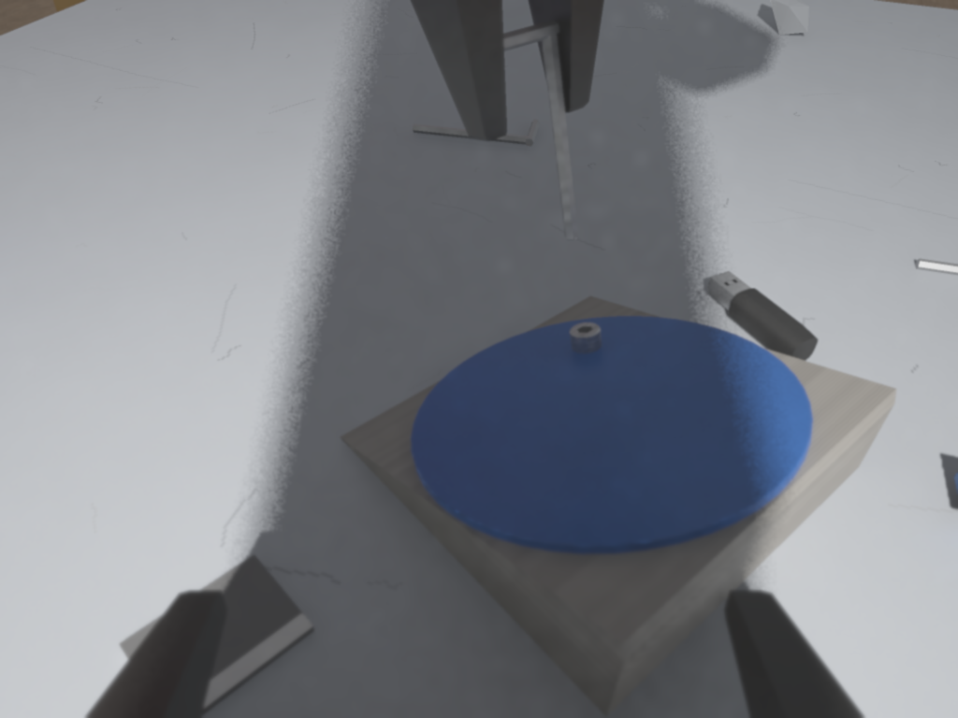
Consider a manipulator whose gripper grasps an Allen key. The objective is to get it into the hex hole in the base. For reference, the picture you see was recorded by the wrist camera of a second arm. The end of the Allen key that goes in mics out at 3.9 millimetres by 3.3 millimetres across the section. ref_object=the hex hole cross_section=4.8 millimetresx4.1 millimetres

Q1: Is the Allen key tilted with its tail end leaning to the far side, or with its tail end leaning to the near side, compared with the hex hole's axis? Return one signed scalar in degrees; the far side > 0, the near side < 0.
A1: 0

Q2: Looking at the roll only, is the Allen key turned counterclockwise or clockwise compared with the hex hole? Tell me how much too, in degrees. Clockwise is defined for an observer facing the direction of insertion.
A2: Can't tell exactly from this view: somewhere between 18° clockwise and 15° counterclockwise. A closer look or another angle would help.

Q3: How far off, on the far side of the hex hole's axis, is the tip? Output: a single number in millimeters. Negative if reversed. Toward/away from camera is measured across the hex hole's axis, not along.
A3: 5

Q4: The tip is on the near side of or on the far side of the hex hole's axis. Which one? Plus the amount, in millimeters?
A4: far side, 5 mm

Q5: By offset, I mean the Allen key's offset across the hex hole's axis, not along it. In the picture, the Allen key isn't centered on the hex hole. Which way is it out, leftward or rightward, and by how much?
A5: Leftward, 1 mm

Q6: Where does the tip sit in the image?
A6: (571, 237)

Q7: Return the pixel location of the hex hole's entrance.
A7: (584, 329)

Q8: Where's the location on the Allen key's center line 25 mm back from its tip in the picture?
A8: (561, 147)

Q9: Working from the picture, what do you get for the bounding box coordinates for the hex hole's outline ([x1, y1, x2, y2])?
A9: [577, 325, 592, 332]

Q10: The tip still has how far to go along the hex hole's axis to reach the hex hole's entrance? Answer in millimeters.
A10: 26 mm

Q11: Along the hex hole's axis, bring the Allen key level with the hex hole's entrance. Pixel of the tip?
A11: (581, 321)
